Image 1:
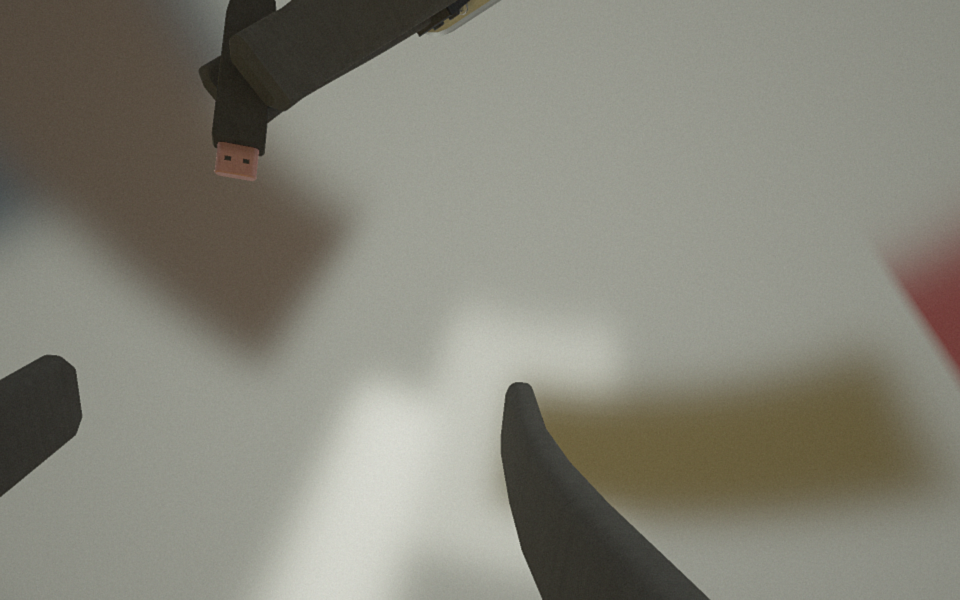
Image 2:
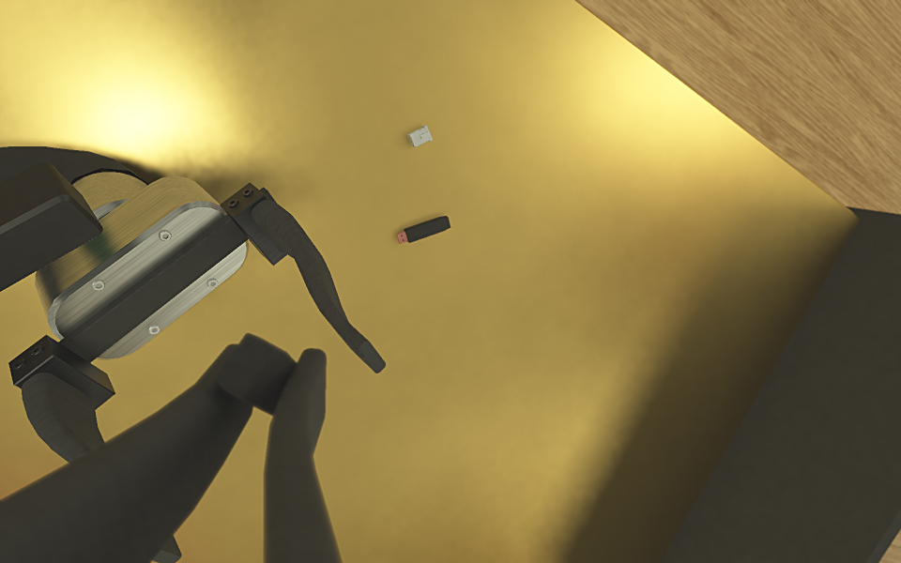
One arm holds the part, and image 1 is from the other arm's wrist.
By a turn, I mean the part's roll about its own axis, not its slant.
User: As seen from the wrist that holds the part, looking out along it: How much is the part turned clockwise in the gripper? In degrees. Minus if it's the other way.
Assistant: 26

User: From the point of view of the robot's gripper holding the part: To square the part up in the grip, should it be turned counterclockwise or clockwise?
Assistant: Counterclockwise

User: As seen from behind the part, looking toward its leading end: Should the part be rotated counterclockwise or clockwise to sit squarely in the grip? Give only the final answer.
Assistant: Counterclockwise

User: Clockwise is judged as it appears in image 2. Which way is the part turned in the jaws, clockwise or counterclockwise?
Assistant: Clockwise
